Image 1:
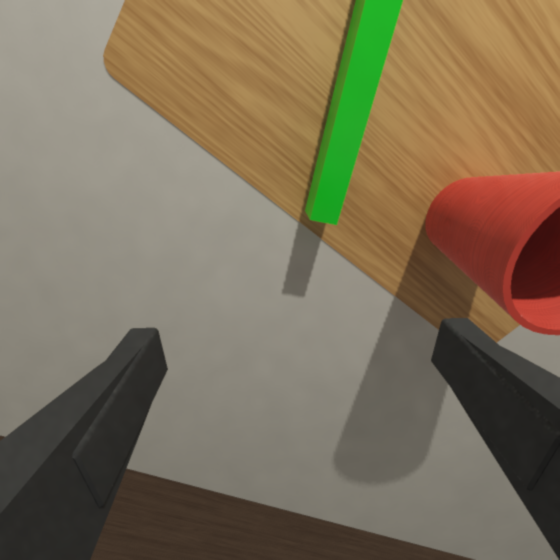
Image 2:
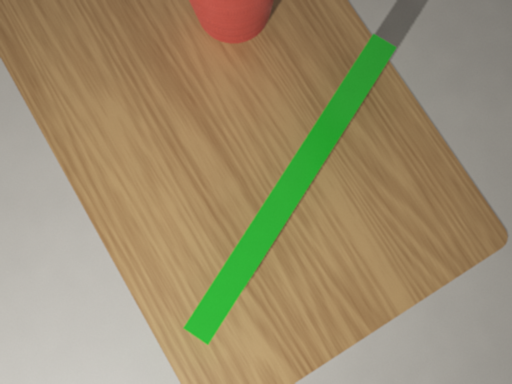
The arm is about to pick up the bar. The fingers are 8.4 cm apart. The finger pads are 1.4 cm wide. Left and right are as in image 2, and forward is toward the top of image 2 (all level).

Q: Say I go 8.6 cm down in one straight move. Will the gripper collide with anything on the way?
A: No.
